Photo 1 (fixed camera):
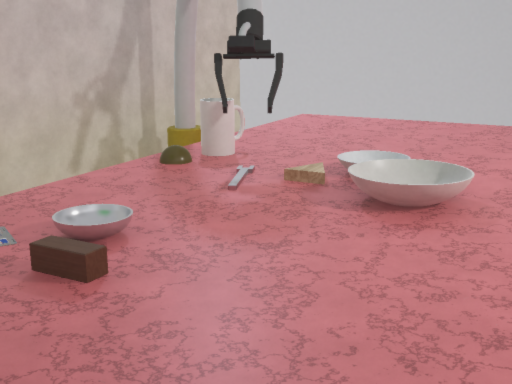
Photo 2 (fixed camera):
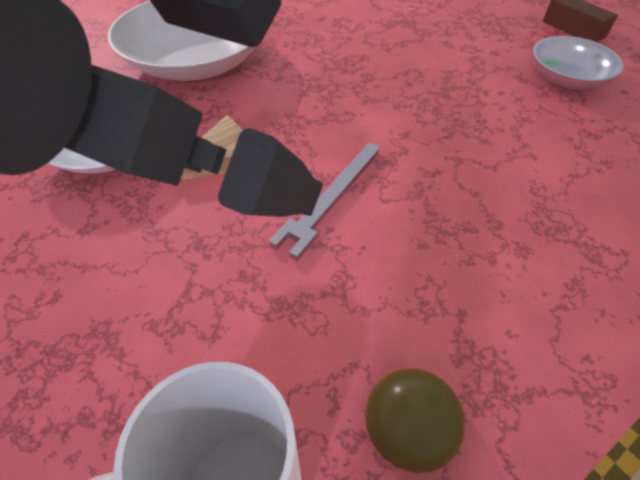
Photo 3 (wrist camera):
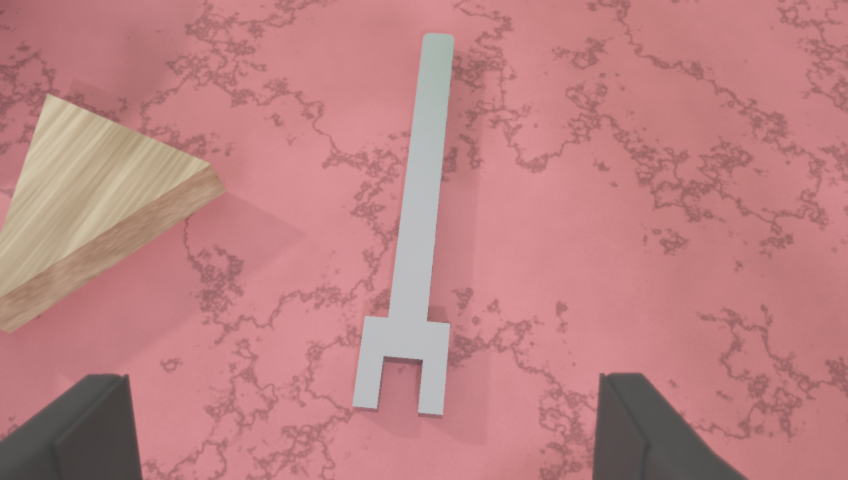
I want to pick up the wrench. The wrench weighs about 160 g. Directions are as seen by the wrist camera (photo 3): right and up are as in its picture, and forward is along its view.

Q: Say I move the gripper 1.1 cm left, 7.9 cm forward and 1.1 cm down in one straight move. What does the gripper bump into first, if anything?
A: Nothing
